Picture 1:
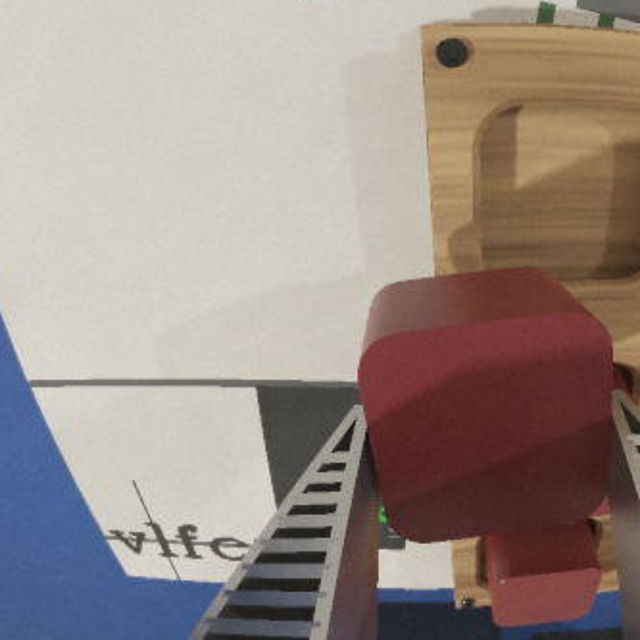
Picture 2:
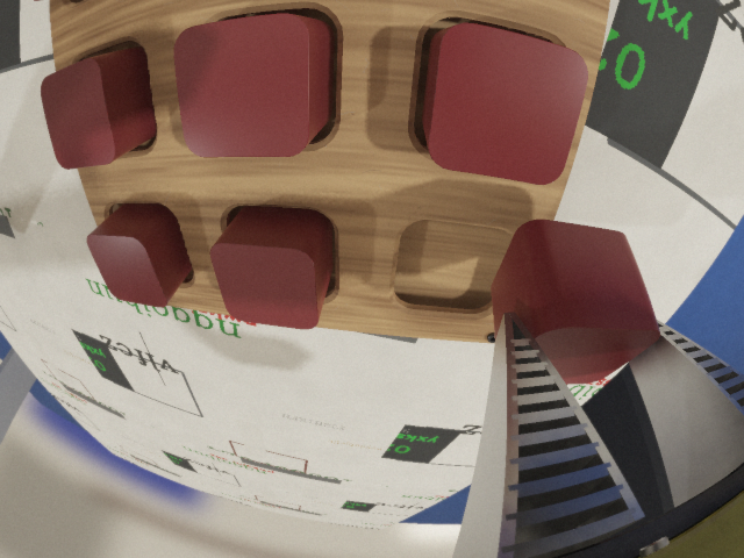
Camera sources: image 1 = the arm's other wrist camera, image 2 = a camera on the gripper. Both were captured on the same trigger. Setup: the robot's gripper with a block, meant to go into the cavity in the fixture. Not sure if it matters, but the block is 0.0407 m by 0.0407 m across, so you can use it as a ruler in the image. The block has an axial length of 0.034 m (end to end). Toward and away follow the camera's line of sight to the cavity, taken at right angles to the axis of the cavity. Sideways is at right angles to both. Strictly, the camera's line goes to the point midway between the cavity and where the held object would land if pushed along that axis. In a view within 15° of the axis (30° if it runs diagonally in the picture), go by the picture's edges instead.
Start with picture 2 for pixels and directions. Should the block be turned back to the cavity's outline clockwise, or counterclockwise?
clockwise
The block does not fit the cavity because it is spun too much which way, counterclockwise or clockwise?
counterclockwise
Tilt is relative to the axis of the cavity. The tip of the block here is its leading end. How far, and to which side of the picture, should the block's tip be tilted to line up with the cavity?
9° to the left
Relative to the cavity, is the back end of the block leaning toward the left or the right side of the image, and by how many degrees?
Toward the left side, 9 degrees
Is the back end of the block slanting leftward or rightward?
It slants leftward.
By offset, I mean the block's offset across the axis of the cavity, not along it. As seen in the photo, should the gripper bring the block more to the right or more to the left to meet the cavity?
It should bring it more to the left.
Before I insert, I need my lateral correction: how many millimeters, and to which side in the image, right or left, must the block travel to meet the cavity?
39 mm, left
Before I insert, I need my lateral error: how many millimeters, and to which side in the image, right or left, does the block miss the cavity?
39 mm, right
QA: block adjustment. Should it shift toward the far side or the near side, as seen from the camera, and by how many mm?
Far side, 8 mm
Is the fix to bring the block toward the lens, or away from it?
Away from the lens, 8 mm.
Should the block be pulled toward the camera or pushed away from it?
pushed
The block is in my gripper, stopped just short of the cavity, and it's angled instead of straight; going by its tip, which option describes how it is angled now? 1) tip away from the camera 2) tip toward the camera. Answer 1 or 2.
2
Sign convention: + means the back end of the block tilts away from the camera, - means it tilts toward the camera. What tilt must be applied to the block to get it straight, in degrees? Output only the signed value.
-13
